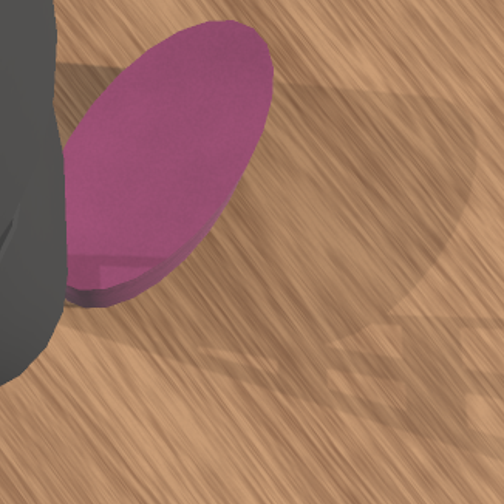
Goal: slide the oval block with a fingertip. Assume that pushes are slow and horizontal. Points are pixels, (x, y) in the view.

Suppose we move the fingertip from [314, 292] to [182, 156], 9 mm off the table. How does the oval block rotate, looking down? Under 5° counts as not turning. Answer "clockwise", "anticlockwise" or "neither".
anticlockwise
